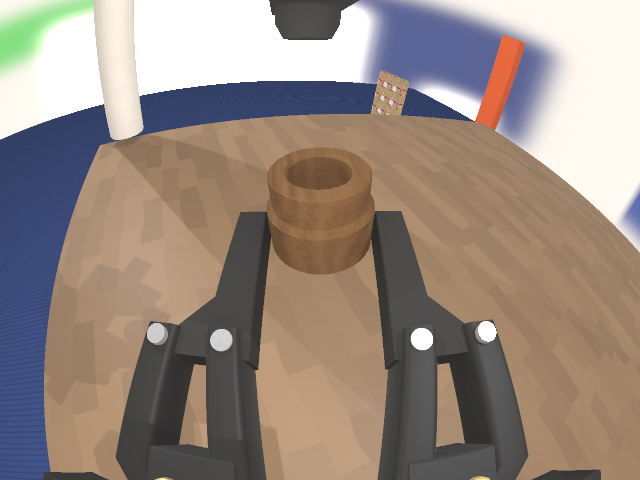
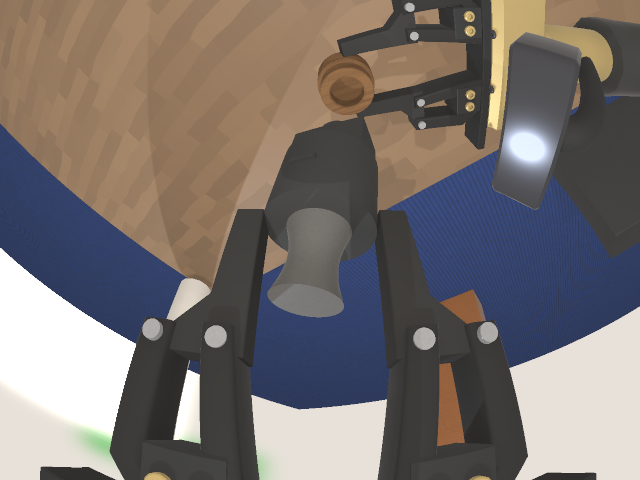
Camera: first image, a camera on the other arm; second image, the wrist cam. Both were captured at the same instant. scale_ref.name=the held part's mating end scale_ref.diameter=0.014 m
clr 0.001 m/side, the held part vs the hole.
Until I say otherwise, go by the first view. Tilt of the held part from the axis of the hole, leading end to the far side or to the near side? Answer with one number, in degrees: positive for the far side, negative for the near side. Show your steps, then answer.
If it were straight, the held part would be seen about 86° from end-on
It's seen about 93° from end-on
Its rear end leans 93 - 86 = 7° to the far side, so its leading end points to the near side
Final answer: -7

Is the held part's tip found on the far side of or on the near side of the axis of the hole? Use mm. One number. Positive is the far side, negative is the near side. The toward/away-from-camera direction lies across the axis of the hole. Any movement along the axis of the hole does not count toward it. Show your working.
The first view: leading end at (307, 38), hole at (319, 169)
The second view: leading end at (337, 131), hole at (347, 92)
Let g be the gap along the axis, d the offset away from the first view's camera, and s the offset to the right in the first view
s ≈ -1.6 mm
In the first view it looks 29.6 mm out along the axis: 0.86 g + 0.51 d + 0.01 s = 29.6
In the second view it looks -6.2 mm across the axis (right is positive): -1.0 d - 0.1 s = -6.2
Solving: g = 30.7 mm, d = 6.4 mm
Final answer: +6.4

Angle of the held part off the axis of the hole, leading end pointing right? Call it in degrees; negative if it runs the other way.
-3

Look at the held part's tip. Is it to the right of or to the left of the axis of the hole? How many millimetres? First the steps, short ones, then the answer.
Leading end at (307, 38), hole at (319, 169)
Gap along the axis ≈ 30.6 mm
Pushed straight in, it lands at (312, 157)
Its miss has a component of 6.4 px left
Scale that way ≈ 3.98 px/mm
Offset = 6.4 / 3.98 = 1.6 mm
Final answer: Left, 1.6 mm
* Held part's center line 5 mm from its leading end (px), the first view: (307, 17)
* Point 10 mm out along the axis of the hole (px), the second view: (349, 101)
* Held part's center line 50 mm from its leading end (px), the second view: (318, 230)
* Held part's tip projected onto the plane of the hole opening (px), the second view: (335, 98)

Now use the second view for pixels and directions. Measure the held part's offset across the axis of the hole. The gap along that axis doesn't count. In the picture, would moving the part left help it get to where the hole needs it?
No

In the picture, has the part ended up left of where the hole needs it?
Yes
